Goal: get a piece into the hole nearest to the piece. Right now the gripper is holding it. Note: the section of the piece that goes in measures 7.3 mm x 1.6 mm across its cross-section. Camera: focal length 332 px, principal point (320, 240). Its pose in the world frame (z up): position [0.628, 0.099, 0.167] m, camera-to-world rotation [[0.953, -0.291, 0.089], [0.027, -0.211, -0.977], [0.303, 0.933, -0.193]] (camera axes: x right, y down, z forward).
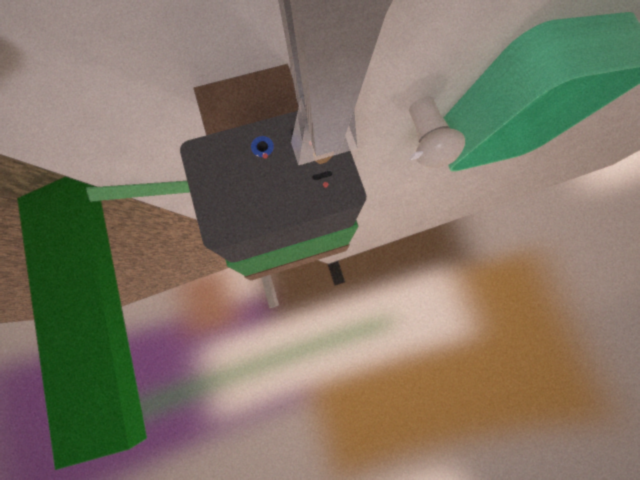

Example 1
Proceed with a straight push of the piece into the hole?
Yes. It's lined up and straight, so push it straight in.

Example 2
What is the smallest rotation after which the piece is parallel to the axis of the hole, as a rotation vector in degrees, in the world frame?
[0, 0, 0]

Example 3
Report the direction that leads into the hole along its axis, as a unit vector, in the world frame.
[0.00, -1.00, 0.00]

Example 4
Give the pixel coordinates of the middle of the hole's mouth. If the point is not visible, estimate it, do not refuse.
(322, 175)

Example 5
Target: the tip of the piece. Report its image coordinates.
(323, 162)

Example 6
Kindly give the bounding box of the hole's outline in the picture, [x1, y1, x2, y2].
[312, 170, 332, 179]

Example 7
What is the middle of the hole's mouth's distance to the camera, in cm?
13.3 cm

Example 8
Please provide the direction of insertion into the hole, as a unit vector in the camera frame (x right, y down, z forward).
[-0.03, 0.21, 0.98]

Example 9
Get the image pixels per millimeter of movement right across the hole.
2.5

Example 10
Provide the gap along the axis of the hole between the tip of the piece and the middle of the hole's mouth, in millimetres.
11.3

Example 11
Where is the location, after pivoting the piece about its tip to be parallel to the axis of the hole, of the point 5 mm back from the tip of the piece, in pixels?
(323, 155)

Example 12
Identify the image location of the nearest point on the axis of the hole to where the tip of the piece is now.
(323, 162)

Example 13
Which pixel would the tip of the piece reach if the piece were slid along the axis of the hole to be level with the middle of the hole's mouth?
(322, 174)
